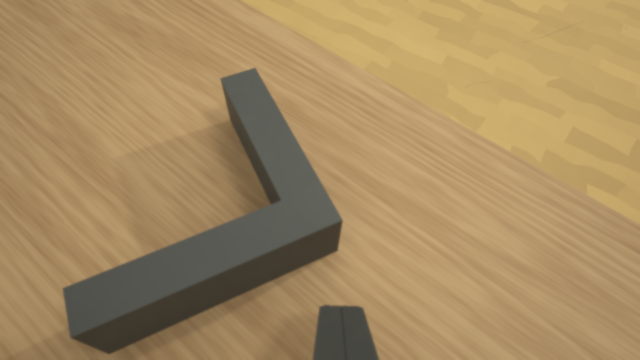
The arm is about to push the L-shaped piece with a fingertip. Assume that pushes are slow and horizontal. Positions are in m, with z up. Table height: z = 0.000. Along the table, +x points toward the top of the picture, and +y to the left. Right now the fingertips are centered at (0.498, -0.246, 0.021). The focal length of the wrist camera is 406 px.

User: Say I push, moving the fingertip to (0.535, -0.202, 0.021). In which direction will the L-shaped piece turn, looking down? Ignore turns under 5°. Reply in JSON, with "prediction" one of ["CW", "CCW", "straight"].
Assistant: {"prediction": "CW"}
